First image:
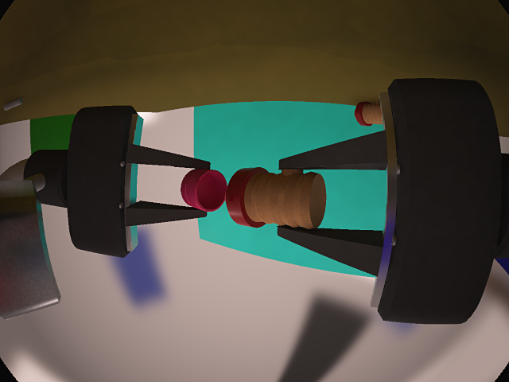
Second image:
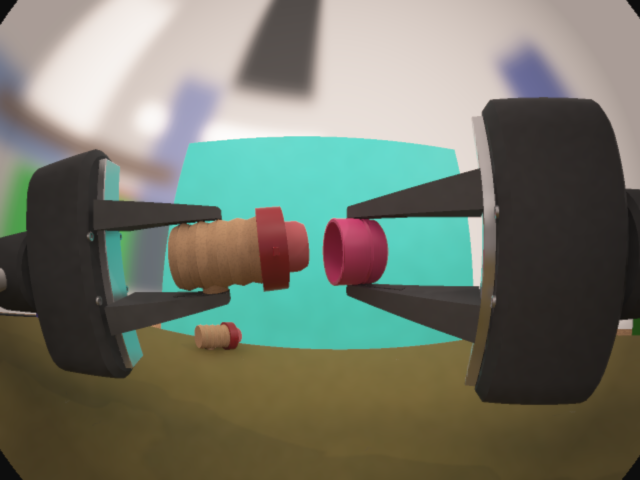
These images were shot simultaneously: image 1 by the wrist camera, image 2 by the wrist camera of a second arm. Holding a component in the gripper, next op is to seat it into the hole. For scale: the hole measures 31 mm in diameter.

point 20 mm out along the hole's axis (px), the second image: x=293, y=252
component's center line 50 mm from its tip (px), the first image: x=289, y=199
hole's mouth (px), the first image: x=212, y=191
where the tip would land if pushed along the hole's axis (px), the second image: x=323, y=245

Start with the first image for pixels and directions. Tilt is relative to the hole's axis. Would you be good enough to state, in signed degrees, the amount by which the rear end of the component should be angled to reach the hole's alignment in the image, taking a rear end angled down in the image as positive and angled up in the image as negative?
+5°

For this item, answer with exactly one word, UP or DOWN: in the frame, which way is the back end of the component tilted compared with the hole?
UP
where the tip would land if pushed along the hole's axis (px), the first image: x=226, y=194
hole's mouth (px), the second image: x=331, y=252
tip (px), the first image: x=235, y=196
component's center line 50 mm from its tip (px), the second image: x=215, y=254
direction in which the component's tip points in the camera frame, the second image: [0.96, -0.09, 0.28]
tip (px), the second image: x=304, y=245

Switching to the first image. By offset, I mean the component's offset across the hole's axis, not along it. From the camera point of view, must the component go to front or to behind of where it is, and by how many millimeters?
To front, 16.1 mm

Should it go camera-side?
Yes.
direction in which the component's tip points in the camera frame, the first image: [-0.80, -0.02, 0.60]
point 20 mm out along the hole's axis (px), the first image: x=229, y=194

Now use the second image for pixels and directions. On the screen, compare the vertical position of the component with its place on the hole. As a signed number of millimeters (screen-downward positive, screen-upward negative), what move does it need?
+3.8 mm

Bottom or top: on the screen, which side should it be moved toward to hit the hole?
bottom
